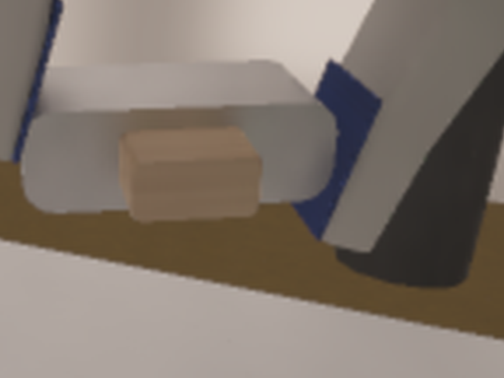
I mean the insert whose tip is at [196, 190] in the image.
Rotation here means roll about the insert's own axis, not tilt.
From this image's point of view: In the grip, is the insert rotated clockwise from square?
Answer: no

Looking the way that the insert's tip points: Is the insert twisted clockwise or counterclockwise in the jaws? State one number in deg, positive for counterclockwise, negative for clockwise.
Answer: -18

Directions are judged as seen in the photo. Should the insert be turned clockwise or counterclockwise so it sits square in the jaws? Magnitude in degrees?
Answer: 18° clockwise
